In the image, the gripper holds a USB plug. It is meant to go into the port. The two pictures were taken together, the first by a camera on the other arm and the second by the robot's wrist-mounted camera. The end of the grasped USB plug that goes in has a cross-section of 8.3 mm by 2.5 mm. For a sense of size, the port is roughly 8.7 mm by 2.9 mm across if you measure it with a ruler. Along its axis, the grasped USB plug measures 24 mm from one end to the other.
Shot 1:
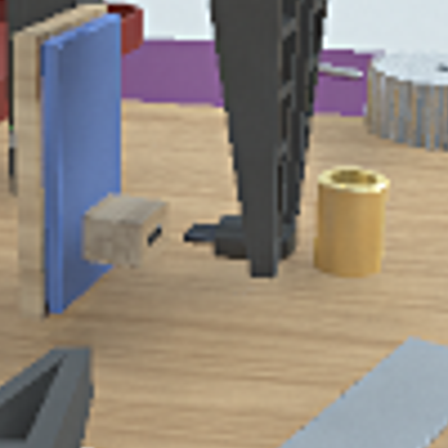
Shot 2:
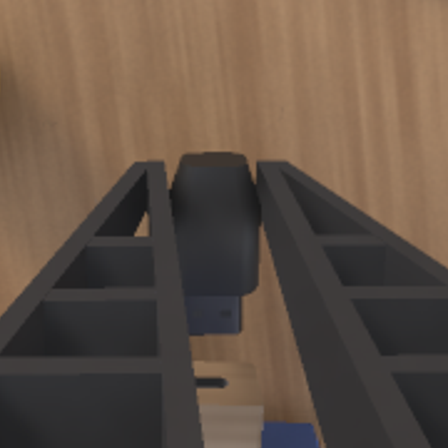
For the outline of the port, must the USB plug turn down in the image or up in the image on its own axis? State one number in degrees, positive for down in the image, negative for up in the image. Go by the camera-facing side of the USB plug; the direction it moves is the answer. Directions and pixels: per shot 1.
0
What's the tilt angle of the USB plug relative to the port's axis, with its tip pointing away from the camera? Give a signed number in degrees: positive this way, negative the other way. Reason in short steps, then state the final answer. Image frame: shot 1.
If it were straight, the USB plug would be seen about 72° from end-on
It's seen about 73° from end-on
Its tail end leans 73 - 72 = 1° farther from the camera, so its tip points closer to the camera
Answer: -1
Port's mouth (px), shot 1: (154, 234)
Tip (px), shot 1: (189, 232)
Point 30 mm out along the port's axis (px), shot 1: (279, 253)
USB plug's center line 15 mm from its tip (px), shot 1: (253, 238)
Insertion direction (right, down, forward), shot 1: [-0.95, -0.15, 0.28]
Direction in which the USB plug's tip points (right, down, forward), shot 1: [-0.96, -0.10, 0.26]
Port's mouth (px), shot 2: (197, 382)
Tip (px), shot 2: (210, 331)
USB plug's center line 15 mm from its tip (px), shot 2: (212, 226)
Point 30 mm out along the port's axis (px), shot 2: (208, 174)
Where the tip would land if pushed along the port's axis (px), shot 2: (207, 391)
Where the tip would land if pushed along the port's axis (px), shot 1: (152, 227)
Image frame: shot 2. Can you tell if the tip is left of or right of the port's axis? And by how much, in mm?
1.5 mm right
